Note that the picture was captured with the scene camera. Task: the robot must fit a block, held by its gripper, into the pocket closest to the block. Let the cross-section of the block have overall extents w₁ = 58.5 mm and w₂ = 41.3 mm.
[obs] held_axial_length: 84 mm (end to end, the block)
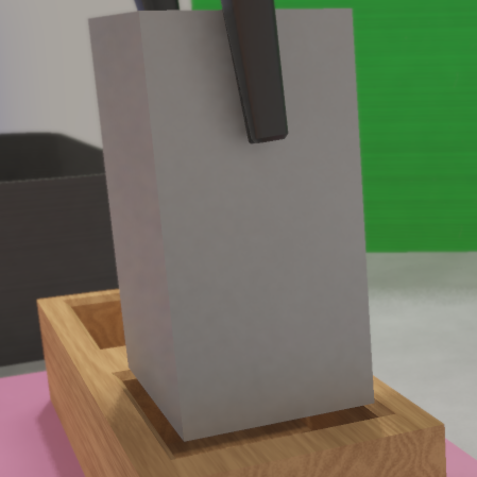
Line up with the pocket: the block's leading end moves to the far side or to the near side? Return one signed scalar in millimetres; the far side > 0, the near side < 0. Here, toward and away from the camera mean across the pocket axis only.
0
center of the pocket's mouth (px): (244, 391)
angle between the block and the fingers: 7°
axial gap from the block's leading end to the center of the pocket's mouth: 2 mm
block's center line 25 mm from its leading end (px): (234, 279)
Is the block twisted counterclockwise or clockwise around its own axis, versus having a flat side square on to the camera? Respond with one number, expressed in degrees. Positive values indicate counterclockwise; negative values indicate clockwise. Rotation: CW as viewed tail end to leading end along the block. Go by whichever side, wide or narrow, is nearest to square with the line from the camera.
15
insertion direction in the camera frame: [0.02, 0.97, 0.25]
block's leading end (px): (243, 384)
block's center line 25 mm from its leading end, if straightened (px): (235, 279)
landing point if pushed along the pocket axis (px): (244, 392)
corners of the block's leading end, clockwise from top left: (128, 367), (289, 340), (374, 403), (183, 441)
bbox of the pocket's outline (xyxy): [121, 345, 384, 454]
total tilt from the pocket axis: 0°
